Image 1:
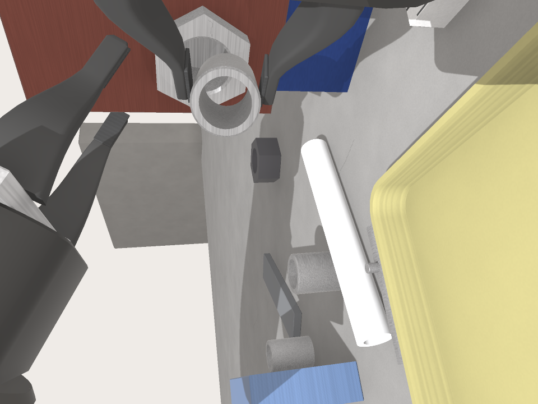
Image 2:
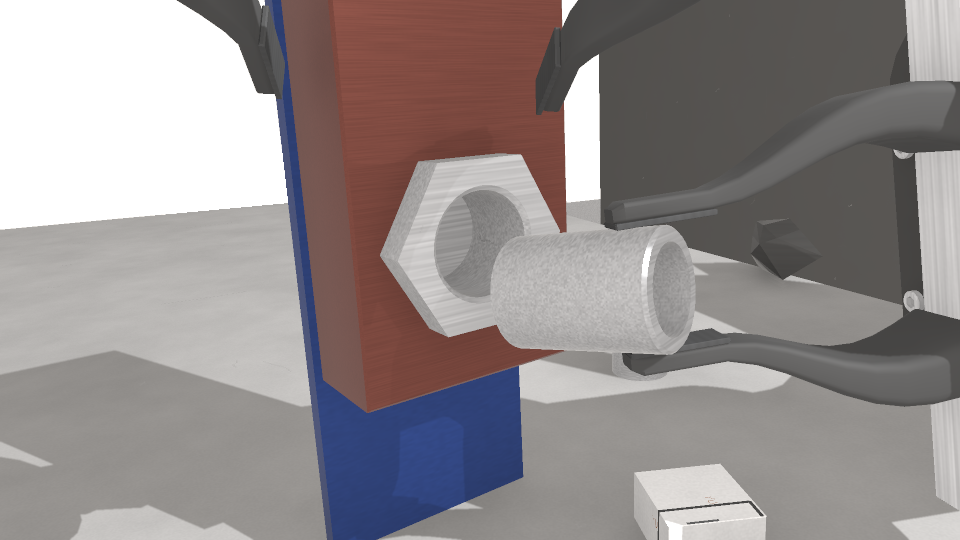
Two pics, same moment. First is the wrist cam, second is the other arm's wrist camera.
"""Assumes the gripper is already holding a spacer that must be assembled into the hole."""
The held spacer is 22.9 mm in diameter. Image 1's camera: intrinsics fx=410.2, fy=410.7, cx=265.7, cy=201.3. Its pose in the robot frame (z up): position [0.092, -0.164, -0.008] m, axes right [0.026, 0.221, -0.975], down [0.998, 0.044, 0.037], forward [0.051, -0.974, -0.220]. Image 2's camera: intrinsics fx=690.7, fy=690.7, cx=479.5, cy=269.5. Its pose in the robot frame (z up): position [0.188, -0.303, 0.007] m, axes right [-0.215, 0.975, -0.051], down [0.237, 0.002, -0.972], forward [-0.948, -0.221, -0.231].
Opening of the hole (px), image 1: (202, 67)
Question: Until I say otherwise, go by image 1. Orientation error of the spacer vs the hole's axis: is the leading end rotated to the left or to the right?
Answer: Right
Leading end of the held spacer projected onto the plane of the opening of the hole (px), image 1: (222, 67)
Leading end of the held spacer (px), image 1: (226, 84)
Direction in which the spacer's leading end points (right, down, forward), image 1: [-0.08, -0.45, 0.89]
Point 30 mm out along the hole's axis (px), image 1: (209, 108)
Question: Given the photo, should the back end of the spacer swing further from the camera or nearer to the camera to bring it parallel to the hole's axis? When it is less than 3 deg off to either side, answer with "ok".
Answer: Further
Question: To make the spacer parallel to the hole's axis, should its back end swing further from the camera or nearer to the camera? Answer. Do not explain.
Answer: Further
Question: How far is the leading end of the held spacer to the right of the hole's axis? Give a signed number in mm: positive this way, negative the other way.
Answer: 8.0
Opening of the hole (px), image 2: (485, 244)
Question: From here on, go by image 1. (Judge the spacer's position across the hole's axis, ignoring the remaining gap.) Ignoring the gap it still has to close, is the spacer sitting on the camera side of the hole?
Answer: No
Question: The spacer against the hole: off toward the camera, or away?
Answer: away
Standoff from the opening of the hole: 12.9 mm
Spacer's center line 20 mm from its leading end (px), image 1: (225, 95)
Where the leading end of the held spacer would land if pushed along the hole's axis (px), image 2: (487, 280)
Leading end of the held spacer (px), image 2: (524, 291)
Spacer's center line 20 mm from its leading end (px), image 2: (612, 290)
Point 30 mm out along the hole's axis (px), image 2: (580, 266)
